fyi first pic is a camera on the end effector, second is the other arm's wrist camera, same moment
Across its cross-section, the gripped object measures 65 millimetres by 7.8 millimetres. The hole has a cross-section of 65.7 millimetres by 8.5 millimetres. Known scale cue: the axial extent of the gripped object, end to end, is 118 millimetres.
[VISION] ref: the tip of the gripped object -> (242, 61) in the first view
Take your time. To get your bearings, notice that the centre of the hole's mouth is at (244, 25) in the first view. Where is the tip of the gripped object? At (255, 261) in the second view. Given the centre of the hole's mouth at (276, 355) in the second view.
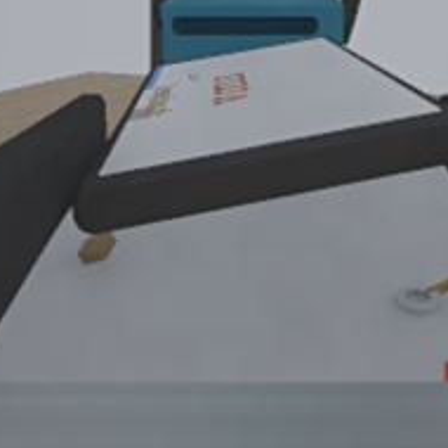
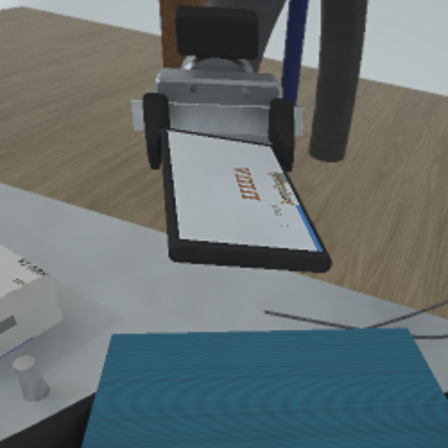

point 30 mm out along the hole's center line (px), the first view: (241, 40)
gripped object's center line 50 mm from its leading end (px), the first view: (251, 89)
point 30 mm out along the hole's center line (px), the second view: (266, 297)
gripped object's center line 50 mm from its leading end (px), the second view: (236, 199)
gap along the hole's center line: 58 mm
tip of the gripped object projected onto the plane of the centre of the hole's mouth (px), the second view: (270, 359)
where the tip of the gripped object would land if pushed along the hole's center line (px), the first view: (248, 29)
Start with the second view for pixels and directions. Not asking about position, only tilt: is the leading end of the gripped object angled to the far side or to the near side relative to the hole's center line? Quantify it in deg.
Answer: far side, 6 degrees
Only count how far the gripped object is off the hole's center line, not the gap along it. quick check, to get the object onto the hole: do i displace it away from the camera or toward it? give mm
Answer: toward the camera, 1 mm
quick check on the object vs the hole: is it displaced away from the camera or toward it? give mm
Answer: away from the camera, 1 mm
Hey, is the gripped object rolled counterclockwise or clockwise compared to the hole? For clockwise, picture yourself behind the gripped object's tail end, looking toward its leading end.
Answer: counterclockwise
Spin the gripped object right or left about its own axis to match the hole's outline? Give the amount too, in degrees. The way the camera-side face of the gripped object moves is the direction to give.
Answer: left, 9 degrees
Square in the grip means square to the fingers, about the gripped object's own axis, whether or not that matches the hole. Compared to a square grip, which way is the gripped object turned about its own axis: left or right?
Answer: right
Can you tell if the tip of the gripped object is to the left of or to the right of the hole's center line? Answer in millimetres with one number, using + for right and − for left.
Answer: -2
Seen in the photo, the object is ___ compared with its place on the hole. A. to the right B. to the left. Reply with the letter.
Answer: B
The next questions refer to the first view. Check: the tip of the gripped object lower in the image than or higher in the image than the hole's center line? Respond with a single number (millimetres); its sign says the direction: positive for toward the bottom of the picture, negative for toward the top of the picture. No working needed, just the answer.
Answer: +2
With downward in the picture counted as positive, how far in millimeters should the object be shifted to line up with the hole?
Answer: -2 mm
